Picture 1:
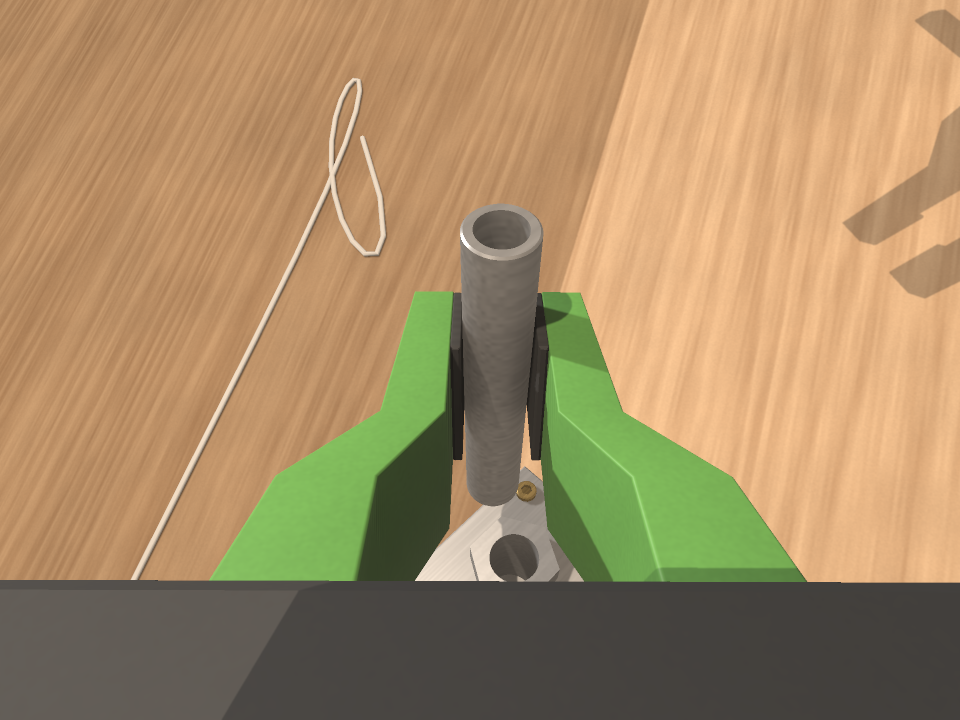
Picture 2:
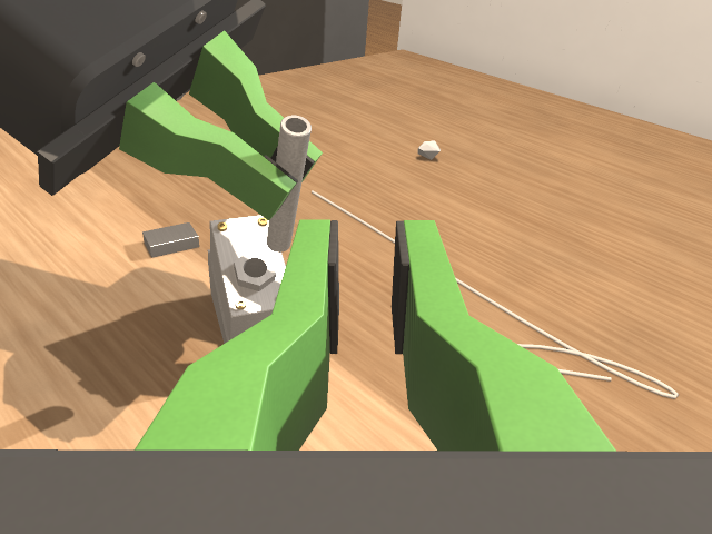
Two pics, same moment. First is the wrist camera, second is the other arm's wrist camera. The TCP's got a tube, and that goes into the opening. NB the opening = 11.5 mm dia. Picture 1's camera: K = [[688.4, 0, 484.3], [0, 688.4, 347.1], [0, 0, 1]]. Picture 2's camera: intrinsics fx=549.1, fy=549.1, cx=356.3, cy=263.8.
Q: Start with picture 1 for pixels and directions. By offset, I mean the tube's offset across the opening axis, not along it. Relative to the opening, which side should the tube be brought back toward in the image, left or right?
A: Right

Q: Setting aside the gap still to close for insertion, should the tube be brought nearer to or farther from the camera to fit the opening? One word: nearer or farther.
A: nearer

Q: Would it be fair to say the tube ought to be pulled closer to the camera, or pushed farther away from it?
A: pulled

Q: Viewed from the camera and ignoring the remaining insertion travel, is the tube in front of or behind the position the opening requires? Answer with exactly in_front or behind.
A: behind
